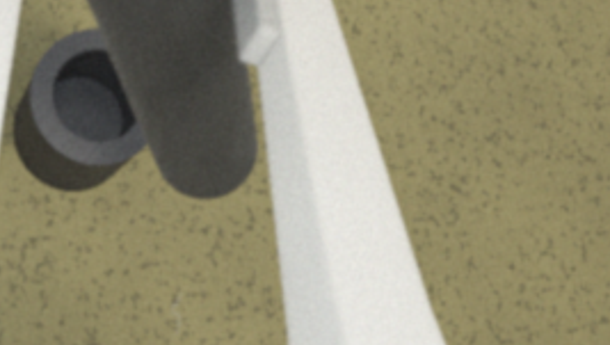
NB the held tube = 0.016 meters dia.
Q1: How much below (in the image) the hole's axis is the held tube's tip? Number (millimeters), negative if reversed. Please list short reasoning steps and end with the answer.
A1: Leading end at [205, 146], hole at [98, 94]
Gap along the axis ≈ 22.7 mm
Pushed straight in, it lands at [169, 172]
Its miss has a component of 74.3 px down in the image
Scale that way ≈ 5.84 px/mm
Offset = 74.3 / 5.84 = 12.7 mm
Final answer: 12.7
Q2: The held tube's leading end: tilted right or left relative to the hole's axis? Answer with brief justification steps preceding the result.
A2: Leading end at [205, 146]
50 mm back along its center line: [169, 12]
If it were straight, that would be at [327, 56]
The difference has a component of 147.2 px left
At about 8.57 px/mm, that's 147.2 / 8.57 = 17.2 mm
Its top leans asin(17.2 / 50) = 20° that way, so its leading end points right
Final answer: right
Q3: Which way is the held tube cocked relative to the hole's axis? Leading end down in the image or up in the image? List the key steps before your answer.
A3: Leading end at [205, 146]
50 mm back along its center line: [169, 12]
If it were straight, that would be at [327, 56]
The difference has a component of 43.0 px up in the image
At about 8.67 px/mm, that's 43.0 / 8.67 = 5.0 mm
Its top leans asin(5.0 / 50) = 6° that way, so its leading end points down in the image
Final answer: down
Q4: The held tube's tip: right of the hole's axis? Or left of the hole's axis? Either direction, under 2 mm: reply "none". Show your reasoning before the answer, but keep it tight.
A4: Leading end at [205, 146], hole at [98, 94]
Gap along the axis ≈ 22.7 mm
Pushed straight in, it lands at [169, 172]
Its miss has a component of 71.8 px right
Scale that way ≈ 5.65 px/mm
Offset = 71.8 / 5.65 = 12.7 mm
Final answer: right
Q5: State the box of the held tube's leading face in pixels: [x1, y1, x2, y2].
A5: [153, 95, 257, 199]
